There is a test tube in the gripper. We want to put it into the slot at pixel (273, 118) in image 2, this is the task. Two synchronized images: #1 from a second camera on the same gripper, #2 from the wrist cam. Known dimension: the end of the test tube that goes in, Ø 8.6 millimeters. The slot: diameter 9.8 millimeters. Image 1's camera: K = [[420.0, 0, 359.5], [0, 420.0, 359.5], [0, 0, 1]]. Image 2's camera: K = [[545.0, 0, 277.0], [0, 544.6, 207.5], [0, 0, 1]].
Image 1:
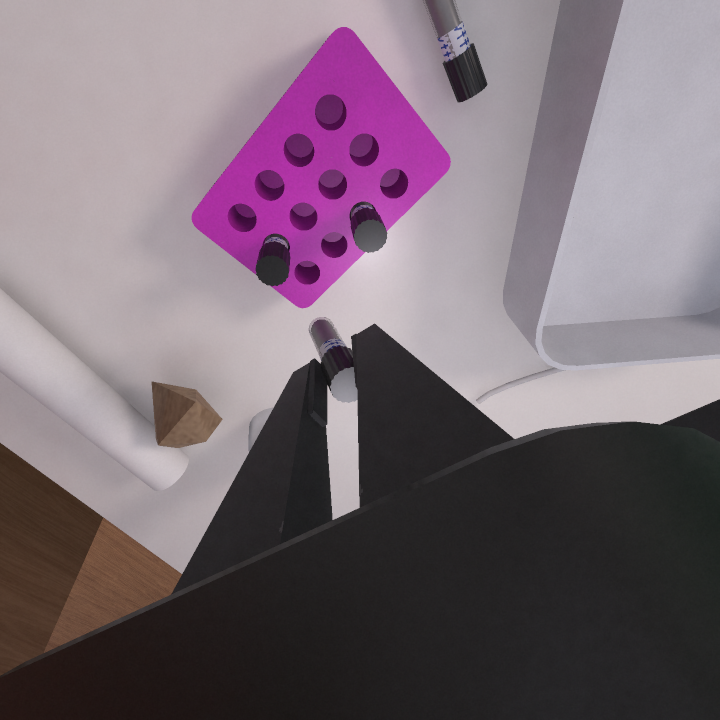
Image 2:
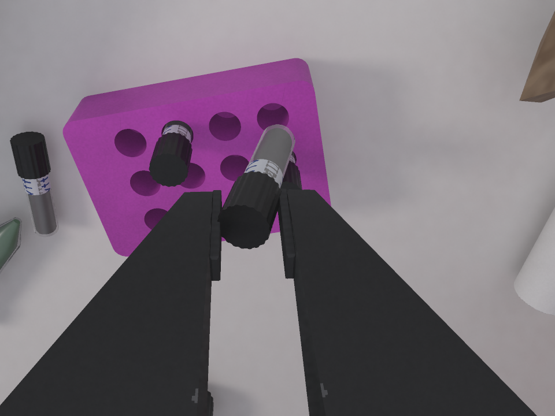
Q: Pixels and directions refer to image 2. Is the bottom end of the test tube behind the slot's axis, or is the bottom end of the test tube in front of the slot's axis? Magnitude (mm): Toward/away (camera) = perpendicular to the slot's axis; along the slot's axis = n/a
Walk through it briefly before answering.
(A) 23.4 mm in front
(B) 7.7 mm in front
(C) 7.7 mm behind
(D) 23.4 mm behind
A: Image 2: tip at [278, 138], slot at [273, 118]
Image 1: tip at [320, 327], slot at [307, 272]
Let g be the gap along the axis, d the offset away from image 2's camera, and s the offset to the right in image 2
s ≈ 1.2 mm
In image 2 it looks 5.2 mm out along the axis: 0.42 g + 0.91 d - 0.01 s = 5.2
In image 1 it looks 17.9 mm out along the axis: 0.41 g - 0.67 d + 0.62 s = 17.9
Solving: g = 29.2 mm, d = -7.7 mm
So: B
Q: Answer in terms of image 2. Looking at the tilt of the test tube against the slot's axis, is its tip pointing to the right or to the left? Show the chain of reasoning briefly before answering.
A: Tip at [278, 138]
30 mm back along its center line: [252, 203]
If it were straight, that would be at [284, 204]
The difference has a component of 31.9 px to the left
At about 4.83 px/mm, that's 31.9 / 4.83 = 6.6 mm
Its rear end leans asin(6.6 / 30) = 13° that way, so its tip points to the right
So: Right
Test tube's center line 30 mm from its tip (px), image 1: [342, 369]
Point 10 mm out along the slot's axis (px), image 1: [307, 284]
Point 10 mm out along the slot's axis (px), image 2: [274, 132]
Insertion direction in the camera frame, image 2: [-0.04, -0.56, 0.83]
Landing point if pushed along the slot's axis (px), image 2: [275, 93]
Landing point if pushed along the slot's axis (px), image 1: [318, 288]
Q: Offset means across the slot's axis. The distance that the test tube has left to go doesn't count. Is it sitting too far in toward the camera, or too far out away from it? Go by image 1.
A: Too far out away from it
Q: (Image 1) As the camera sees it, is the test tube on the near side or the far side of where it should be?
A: the far side
